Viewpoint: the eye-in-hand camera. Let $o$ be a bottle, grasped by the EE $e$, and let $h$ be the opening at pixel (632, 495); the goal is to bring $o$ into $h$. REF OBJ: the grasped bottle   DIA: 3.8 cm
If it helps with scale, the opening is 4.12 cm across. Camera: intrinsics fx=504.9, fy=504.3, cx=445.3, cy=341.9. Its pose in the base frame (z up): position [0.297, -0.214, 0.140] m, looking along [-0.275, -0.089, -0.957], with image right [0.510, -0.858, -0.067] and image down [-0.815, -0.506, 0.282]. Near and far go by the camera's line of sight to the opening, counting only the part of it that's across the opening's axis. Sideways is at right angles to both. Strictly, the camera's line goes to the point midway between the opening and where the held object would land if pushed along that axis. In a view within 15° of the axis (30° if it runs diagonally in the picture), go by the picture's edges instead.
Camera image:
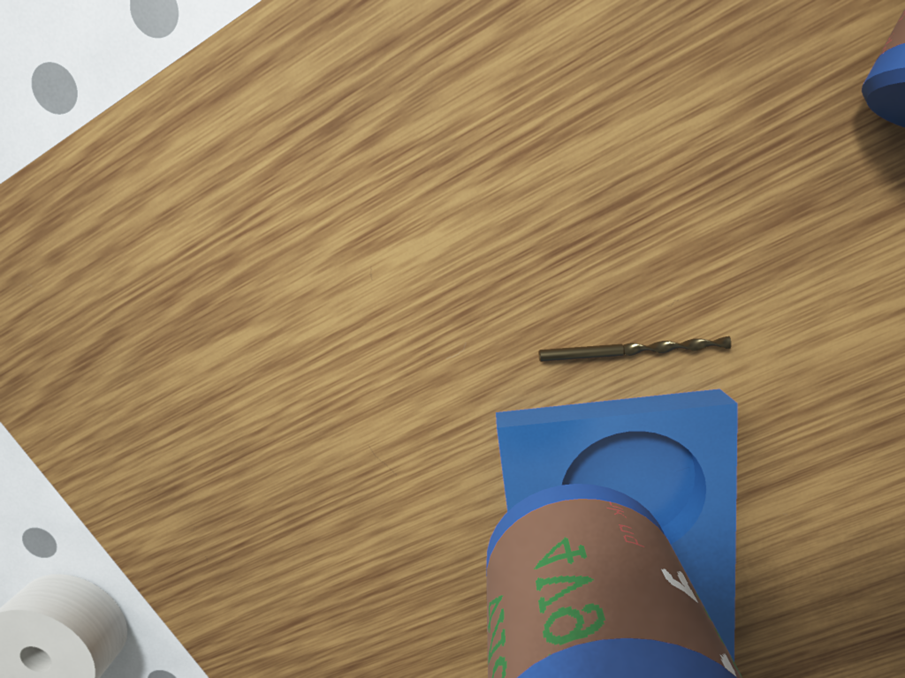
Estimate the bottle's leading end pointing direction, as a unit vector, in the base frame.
[0.00, 0.00, -1.00]

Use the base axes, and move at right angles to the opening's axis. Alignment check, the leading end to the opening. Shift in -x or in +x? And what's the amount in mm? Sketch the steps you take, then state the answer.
Move right ≈ 18.4 mm, along [0.80, -0.59, 0.00]
Move away from the camera ≈ 17.5 mm, along [-0.59, -0.80, 0.00]
x: 18.4 × 0.8 + 17.5 × -0.59 = 4.4 mm
Answer: +x, 4.4 mm

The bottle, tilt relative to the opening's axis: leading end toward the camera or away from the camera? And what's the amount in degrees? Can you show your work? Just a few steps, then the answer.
If it were straight, the bottle would be seen about 40° from end-on
It's seen about 40° from end-on
Its tail end leans 40 - 40 = 0°
Answer: 0 deg

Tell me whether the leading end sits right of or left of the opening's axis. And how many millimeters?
left, 18.4 mm

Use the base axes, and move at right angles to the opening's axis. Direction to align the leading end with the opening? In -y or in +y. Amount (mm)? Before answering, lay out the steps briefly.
Move right ≈ 18.4 mm, along [0.80, -0.59, 0.00]
Move away from the camera ≈ 17.5 mm, along [-0.59, -0.80, 0.00]
y: 18.4 × -0.59 + 17.5 × -0.8 = -24.9 mm
Answer: -y, 24.9 mm

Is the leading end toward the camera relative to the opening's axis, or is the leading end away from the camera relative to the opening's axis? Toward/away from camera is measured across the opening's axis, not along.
toward

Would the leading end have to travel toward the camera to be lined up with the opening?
no

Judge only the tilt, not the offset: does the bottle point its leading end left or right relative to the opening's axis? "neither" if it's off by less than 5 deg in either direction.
neither

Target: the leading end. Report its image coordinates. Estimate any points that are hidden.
[574, 556]

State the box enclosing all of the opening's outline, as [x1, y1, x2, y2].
[560, 431, 705, 555]

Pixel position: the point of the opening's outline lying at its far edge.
[652, 551]

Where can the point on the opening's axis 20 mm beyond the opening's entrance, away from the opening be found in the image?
[655, 541]

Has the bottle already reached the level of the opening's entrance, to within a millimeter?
no

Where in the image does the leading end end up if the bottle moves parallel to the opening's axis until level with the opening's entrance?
[551, 465]

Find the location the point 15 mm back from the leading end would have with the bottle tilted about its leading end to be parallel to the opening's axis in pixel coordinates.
[588, 611]
